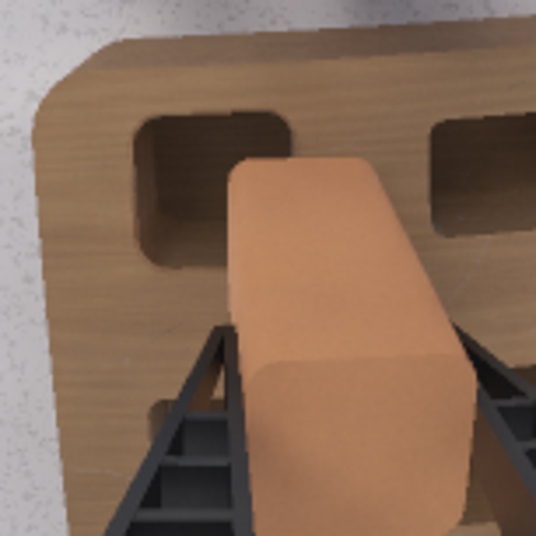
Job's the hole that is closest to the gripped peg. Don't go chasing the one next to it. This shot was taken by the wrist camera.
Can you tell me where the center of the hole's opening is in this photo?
[215, 193]
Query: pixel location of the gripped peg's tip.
[301, 227]
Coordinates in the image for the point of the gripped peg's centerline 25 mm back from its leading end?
[317, 290]
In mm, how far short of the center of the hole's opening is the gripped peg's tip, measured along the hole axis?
Hard to tell when looking along the axis: probably 0 to 12 mm. A look from the side would help.
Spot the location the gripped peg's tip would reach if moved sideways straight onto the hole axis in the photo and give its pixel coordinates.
[215, 195]
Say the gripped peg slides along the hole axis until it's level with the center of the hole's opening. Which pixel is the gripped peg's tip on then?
[301, 224]
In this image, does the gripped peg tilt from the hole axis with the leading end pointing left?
yes
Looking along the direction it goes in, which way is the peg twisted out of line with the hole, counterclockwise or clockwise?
It's twisted 3° clockwise out of line.
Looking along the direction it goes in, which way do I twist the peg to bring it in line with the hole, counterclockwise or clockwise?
Twist it 3° counterclockwise.
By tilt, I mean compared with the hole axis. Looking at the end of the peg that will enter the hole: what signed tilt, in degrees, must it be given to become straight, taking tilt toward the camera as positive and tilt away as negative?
-4°
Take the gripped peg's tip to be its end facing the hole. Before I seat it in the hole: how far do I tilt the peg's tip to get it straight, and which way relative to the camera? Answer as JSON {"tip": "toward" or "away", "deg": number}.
{"tip": "away", "deg": 4}
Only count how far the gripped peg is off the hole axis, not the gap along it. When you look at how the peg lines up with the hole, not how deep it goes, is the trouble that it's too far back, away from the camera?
Yes
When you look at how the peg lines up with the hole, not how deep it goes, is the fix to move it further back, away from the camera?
No
